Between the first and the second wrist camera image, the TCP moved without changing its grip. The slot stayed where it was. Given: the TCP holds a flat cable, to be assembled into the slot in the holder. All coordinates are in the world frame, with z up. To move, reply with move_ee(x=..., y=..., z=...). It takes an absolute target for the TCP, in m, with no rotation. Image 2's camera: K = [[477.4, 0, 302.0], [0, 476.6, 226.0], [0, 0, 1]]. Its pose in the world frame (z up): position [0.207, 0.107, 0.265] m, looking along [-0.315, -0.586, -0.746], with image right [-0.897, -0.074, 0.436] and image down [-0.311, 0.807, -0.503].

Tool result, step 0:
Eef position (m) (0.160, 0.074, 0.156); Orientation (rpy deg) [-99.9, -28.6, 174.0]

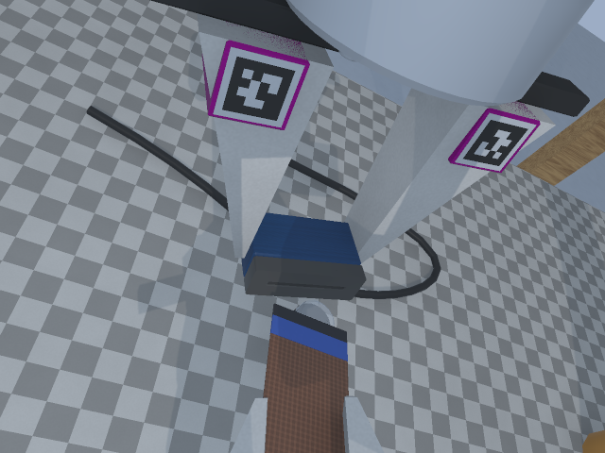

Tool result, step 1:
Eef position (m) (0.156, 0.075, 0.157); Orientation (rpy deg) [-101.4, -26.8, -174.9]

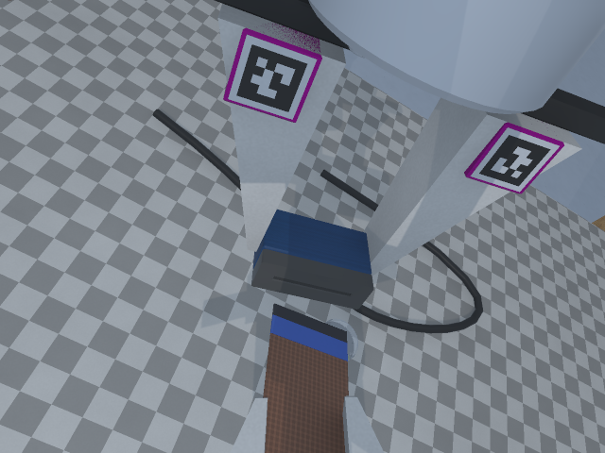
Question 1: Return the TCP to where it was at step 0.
move_ee(x=0.160, y=0.074, z=0.156)
